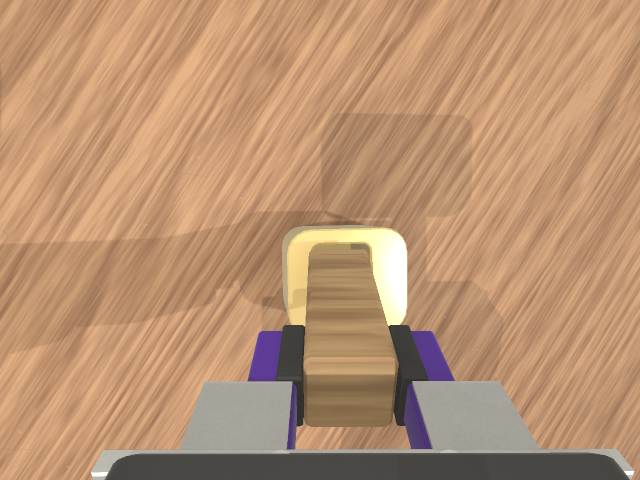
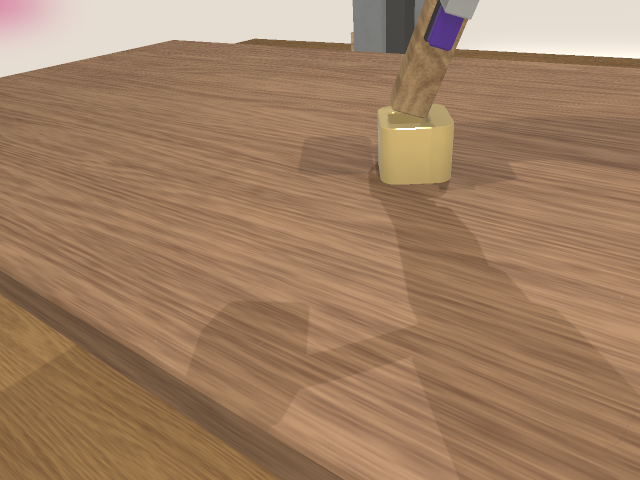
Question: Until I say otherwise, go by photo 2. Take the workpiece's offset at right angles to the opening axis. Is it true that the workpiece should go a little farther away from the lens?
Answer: Yes

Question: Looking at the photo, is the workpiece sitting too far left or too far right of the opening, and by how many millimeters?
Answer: Too far left, 0.8 mm

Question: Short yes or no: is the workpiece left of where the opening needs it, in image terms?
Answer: Yes

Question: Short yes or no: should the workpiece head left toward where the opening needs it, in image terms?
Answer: No

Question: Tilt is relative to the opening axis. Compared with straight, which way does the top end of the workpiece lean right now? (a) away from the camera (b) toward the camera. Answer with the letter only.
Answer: b

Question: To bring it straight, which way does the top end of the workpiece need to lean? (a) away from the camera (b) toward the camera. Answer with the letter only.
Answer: a

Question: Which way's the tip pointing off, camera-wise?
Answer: Away from the camera.

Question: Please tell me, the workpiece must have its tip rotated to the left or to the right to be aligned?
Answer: To the right.

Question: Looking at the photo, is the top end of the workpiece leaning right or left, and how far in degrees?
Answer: Right, 20°

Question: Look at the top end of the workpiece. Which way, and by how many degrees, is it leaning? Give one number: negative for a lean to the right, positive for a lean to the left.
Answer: -20°
